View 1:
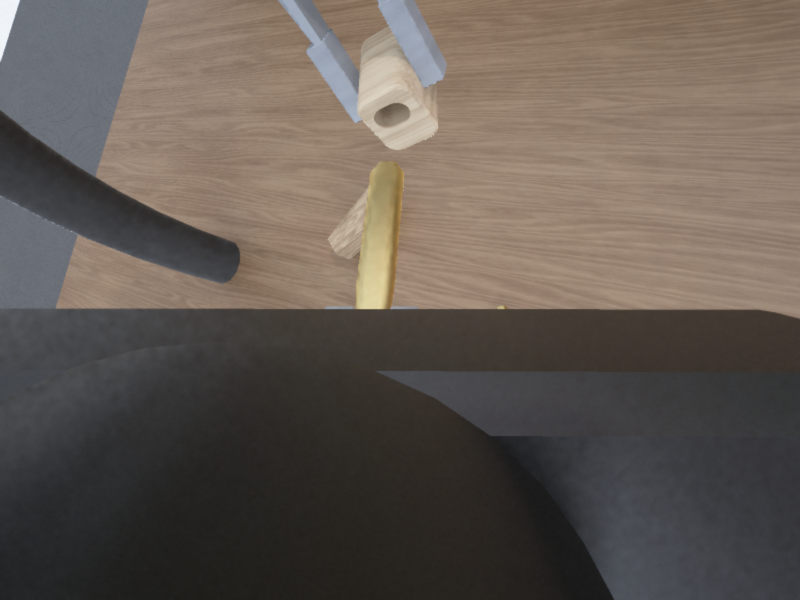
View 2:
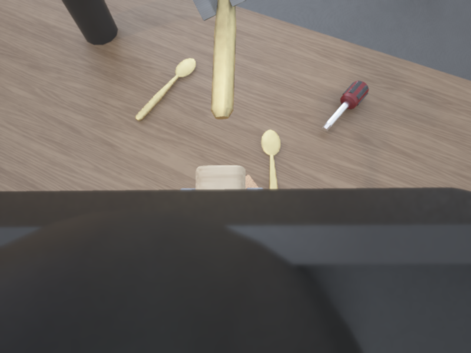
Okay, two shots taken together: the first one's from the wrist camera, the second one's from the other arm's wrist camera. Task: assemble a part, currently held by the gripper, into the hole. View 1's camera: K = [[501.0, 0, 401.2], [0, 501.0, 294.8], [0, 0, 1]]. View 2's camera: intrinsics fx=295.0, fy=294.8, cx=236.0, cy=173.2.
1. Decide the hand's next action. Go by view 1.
Tilt the part's tail end 3 deg right, pivoting on its leading end. Twist it 24 deg counterclockwise, as seen from its tail end. Move the part 0.001 m right and 0.002 m away from the camera. Then slide it straight in.

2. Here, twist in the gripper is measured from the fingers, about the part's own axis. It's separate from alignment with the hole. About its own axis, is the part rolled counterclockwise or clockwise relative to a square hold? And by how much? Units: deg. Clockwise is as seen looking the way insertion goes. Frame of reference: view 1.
counterclockwise, 8 deg
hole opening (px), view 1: [392, 116]
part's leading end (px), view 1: [388, 165]
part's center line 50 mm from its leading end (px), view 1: [375, 287]
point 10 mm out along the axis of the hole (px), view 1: [391, 135]
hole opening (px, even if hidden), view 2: [222, 169]
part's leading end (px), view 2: [221, 117]
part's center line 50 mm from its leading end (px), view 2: [225, 27]
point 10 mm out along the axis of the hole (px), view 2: [222, 149]
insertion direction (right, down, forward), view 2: [0.01, 0.99, -0.17]
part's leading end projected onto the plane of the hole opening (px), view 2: [221, 168]
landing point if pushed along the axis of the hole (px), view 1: [389, 112]

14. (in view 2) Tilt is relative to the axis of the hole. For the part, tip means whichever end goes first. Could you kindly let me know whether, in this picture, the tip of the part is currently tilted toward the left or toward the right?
The tip is tilted toward the left.

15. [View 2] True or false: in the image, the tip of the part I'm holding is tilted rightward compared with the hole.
False
